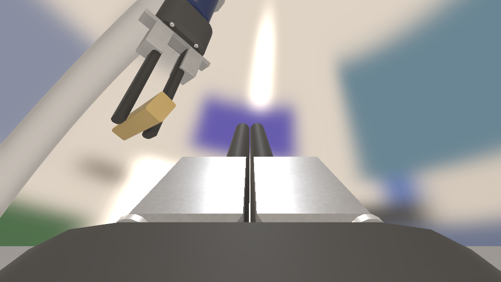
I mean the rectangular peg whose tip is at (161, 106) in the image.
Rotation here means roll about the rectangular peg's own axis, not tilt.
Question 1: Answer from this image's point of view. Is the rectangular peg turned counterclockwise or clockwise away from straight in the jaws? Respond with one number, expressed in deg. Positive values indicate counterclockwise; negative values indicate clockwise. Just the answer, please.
-15
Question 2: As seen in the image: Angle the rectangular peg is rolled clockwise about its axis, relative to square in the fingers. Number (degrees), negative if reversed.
15
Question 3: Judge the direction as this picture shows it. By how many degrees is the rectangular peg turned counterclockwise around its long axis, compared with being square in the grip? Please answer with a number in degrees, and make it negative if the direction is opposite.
-15
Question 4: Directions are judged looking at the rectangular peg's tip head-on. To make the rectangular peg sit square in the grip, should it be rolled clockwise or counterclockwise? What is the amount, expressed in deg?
Counterclockwise, 15°
